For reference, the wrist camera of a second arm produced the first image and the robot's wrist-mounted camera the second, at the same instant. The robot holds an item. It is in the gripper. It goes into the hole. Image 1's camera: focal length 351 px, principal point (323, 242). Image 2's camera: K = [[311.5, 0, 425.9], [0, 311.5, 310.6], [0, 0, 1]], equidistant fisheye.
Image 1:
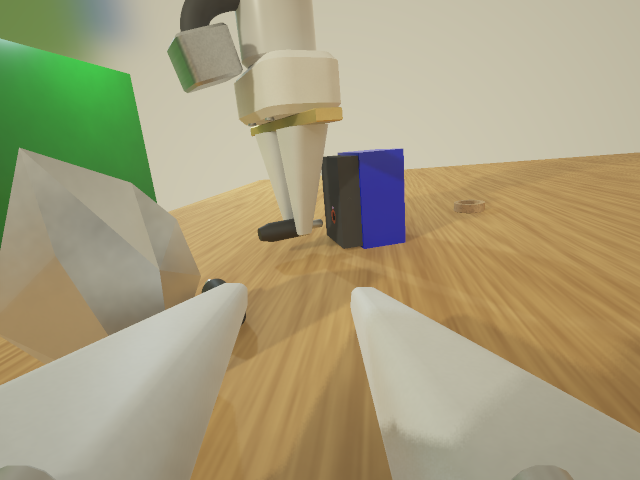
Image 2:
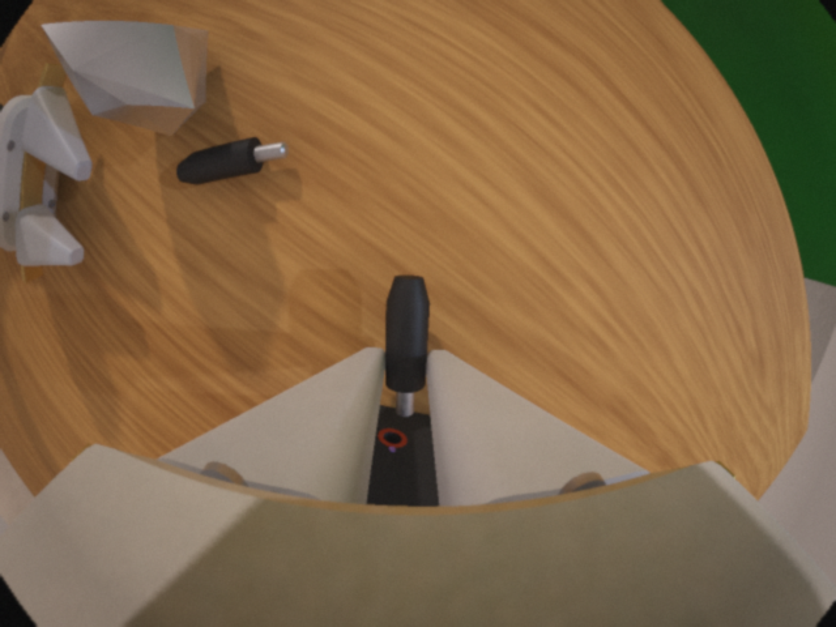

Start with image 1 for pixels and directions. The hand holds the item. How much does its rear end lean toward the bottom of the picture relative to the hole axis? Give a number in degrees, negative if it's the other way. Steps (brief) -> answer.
Leading end at (321, 222)
30 mm back along its center line: (279, 230)
If it were straight, that would be at (276, 228)
The difference has a component of 2.3 px toward the bottom of the picture
At about 1.57 px/mm, that's 2.3 / 1.57 = 1.5 mm
Its rear end leans asin(1.5 / 30) = 3° that way, so its leading end points toward the top of the picture
Final answer: 3
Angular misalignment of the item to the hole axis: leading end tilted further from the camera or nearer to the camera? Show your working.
If it were straight, the item would be seen about 77° from end-on
It's seen about 65° from end-on
Its rear end leans 77 - 65 = 12° nearer to the camera, so its leading end points further from the camera
Final answer: further
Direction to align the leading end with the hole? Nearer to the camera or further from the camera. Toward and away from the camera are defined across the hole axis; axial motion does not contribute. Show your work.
Image 1: leading end at (321, 222), hole at (333, 216)
Image 2: leading end at (404, 413), hole at (392, 437)
Let g be the gap along the axis, d the offset away from image 1's camera, and s the offset downward in image 1
s ≈ 3.0 mm
In image 1 it looks 8.3 mm out along the axis: 0.96 g + 0.26 d = 8.3
In image 2 it looks 1.5 mm across the axis (right is positive): 0.95 d - 0.33 s = 1.5
Solving: g = 7.9 mm, d = 2.6 mm
Final answer: nearer
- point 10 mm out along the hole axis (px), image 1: (319, 218)
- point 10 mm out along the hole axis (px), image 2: (399, 413)
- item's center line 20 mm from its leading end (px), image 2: (406, 355)
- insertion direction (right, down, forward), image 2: [-0.26, 0.94, 0.24]
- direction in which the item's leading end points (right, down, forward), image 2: [-0.05, 0.97, 0.26]
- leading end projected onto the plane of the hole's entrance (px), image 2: (399, 432)
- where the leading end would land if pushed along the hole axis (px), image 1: (333, 221)
